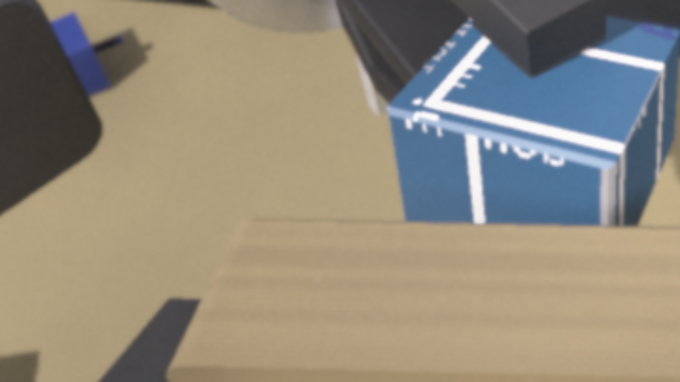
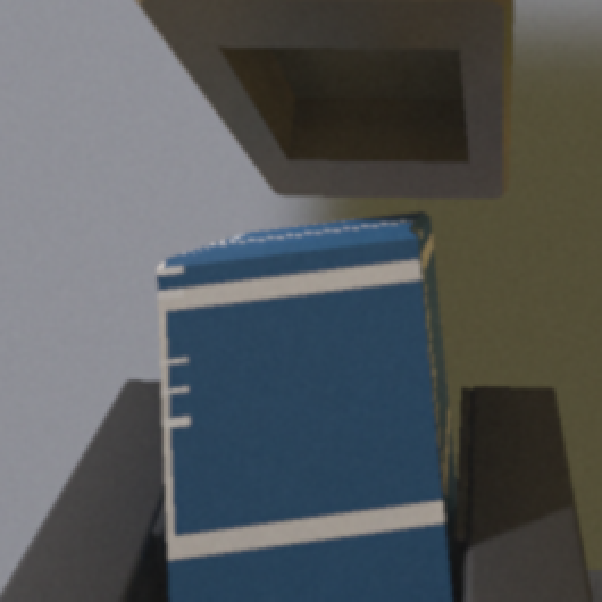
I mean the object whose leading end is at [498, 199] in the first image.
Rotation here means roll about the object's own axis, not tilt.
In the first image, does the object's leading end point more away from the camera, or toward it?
Toward
